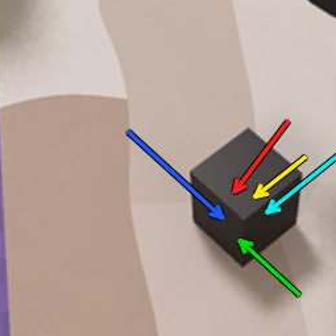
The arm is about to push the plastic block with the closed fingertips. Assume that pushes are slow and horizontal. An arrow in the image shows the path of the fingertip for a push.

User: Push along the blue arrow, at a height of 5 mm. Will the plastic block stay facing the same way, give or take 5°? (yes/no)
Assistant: no
